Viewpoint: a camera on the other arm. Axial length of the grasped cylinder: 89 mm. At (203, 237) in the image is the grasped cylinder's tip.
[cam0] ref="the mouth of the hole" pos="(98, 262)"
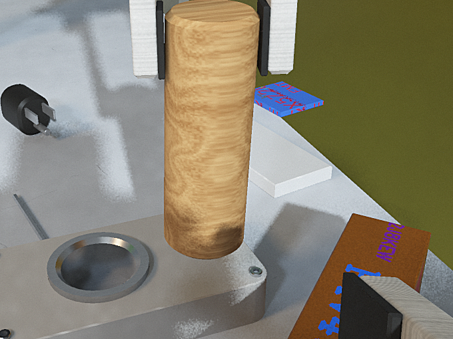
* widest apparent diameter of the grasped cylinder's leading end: 69 px
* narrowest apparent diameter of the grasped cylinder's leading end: 41 px
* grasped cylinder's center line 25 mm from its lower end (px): (205, 182)
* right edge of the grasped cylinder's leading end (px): (237, 236)
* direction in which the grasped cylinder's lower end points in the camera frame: [0.02, 0.89, 0.46]
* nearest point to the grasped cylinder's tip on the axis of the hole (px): (94, 223)
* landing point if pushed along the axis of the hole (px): (203, 277)

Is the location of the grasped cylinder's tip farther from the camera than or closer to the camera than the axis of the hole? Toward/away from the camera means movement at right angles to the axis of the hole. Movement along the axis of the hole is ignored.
closer

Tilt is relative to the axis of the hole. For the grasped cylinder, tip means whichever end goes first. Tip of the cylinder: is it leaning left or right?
Left.

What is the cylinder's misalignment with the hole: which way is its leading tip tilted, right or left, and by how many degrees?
Left, 2 degrees

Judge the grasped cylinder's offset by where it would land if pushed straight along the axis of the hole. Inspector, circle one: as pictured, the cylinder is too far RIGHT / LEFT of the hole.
Right

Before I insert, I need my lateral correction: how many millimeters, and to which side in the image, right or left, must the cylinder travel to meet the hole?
42.4 mm, left
